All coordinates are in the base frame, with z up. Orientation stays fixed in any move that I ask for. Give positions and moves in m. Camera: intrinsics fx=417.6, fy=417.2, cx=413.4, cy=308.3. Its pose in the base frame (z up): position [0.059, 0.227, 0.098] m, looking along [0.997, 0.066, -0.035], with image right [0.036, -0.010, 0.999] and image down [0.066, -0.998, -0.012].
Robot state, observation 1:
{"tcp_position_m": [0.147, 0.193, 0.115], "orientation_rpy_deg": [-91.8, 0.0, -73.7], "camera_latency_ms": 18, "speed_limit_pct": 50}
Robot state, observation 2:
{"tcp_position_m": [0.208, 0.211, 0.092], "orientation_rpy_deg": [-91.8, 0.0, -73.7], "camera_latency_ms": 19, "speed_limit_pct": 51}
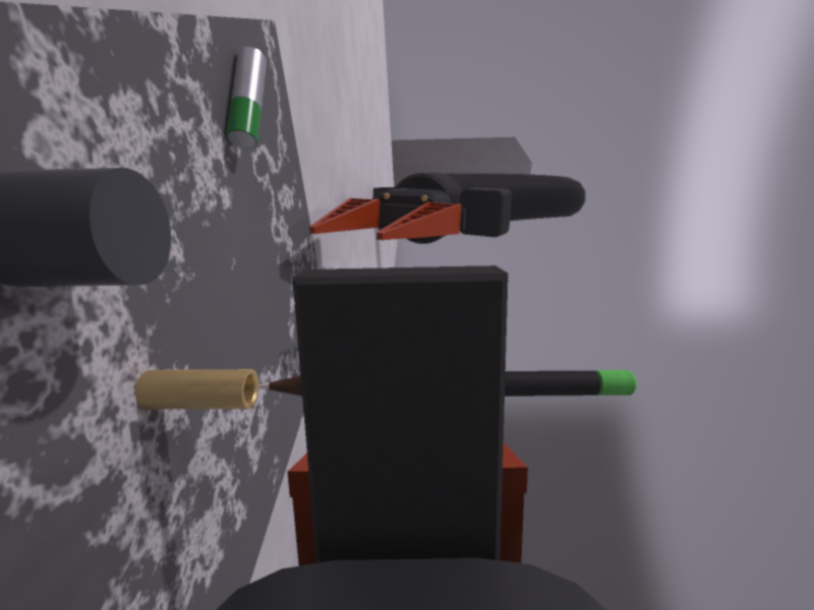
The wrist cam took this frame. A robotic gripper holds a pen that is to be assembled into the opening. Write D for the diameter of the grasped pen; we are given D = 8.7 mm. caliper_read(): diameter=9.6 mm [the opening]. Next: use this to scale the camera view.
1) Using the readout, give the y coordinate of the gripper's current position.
0.211

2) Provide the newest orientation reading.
[-91.8, 0.0, -73.7]

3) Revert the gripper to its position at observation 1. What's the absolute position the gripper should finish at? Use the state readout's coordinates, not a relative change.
[0.147, 0.193, 0.115]

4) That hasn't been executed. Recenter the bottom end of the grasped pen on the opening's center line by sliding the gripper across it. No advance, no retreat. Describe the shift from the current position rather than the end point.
[0.001, -0.001, 0.000]
